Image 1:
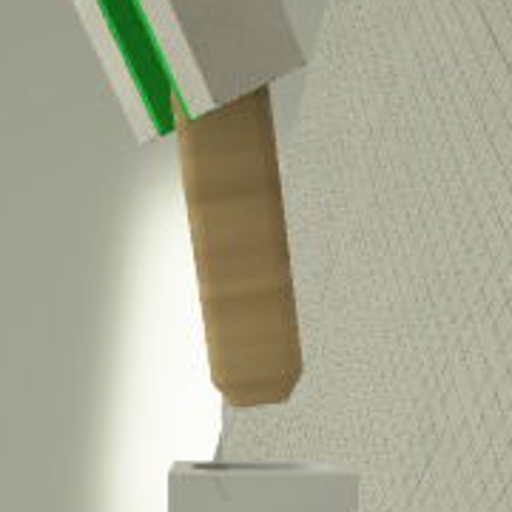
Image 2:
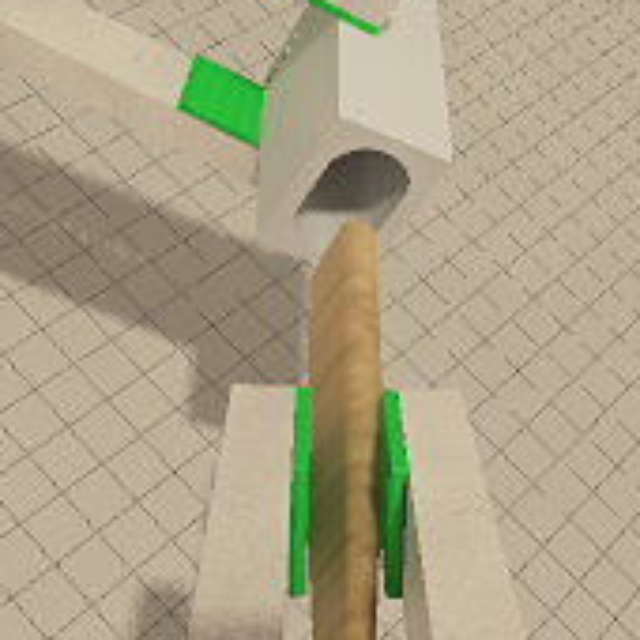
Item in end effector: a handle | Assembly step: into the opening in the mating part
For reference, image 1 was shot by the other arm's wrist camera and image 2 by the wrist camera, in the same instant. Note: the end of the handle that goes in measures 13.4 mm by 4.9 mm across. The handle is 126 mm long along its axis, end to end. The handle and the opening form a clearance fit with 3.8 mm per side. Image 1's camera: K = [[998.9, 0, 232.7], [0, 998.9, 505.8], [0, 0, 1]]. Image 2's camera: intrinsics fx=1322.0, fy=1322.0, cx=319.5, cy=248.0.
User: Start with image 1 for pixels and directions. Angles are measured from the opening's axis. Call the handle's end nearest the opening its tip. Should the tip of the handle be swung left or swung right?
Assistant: It should be swung left.

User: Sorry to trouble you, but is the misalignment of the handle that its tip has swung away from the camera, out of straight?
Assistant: Yes

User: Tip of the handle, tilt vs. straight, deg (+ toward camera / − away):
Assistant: -4.6°

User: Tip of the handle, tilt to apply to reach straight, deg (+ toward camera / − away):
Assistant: 4.6°

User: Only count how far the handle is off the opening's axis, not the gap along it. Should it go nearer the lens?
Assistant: No

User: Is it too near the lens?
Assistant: Yes
